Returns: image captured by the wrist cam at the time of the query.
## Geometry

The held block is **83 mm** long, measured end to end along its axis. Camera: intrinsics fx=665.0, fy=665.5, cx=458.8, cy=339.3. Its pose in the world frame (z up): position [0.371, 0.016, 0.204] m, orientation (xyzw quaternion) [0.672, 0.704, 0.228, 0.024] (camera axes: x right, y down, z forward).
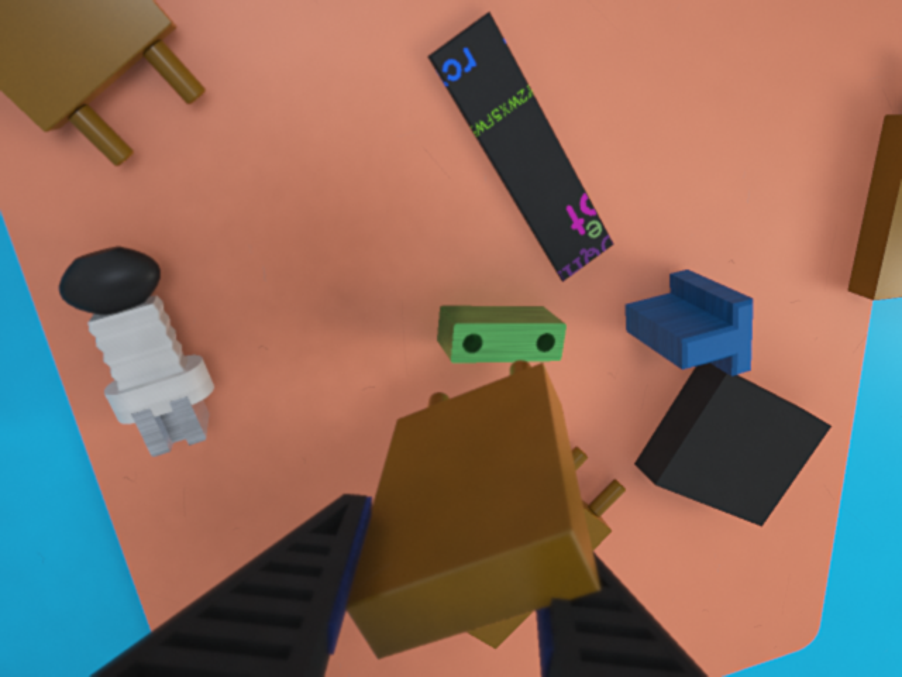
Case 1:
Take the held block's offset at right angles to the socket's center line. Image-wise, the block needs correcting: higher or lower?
Higher
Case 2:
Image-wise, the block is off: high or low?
Low
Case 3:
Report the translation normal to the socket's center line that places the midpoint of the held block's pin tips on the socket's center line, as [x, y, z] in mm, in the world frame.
[-3.5, 17.3, 0.0]
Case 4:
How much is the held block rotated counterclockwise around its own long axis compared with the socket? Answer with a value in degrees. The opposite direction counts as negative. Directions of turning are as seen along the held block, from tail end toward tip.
30
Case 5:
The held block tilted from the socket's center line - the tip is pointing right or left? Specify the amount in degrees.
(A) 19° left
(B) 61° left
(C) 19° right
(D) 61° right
C
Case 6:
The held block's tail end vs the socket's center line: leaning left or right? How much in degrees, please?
19° left
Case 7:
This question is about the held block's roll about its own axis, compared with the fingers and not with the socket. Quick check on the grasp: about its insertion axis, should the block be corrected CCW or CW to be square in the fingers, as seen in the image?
CW
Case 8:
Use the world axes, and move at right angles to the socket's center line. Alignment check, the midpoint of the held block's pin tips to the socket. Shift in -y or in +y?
+y
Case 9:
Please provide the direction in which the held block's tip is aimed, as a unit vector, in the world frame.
[-0.03, 0.32, -0.95]
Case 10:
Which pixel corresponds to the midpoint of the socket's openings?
(509,343)
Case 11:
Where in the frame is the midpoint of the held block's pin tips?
(479,385)
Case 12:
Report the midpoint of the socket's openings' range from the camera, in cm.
21.3 cm
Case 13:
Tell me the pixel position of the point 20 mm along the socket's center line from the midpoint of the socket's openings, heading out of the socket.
(533,367)
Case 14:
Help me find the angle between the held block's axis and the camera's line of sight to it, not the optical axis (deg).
25
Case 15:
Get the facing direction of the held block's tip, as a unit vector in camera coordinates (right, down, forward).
[0.05, -0.36, 0.93]
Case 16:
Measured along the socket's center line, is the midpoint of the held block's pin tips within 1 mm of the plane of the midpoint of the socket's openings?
No
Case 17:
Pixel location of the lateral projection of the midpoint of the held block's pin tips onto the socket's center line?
(538,372)
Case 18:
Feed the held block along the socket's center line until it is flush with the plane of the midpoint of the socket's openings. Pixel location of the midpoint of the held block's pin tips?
(456,354)
